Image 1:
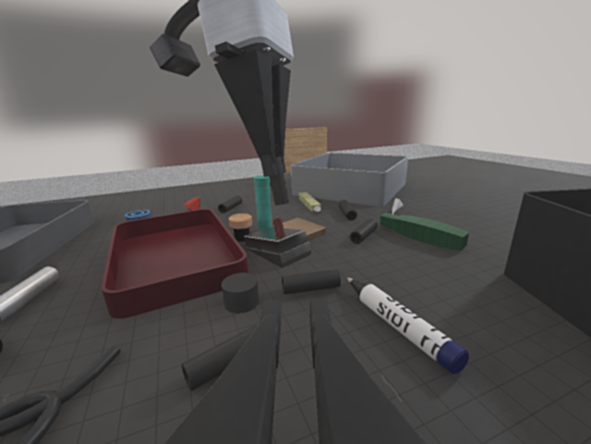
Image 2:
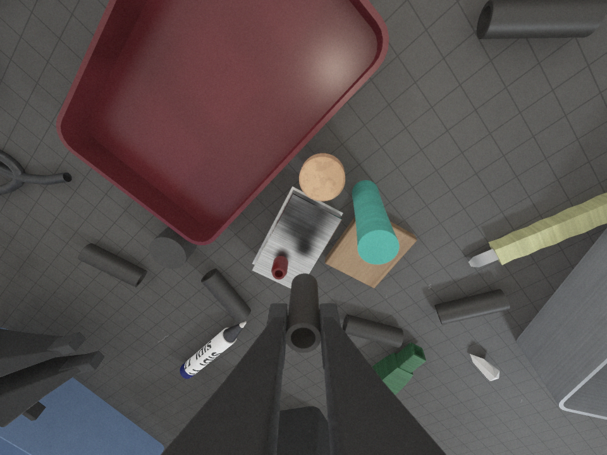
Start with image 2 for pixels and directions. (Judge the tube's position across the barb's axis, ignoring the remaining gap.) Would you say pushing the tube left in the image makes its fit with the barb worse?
No
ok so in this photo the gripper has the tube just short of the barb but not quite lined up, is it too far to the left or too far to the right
too far to the right
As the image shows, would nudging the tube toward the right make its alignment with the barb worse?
Yes
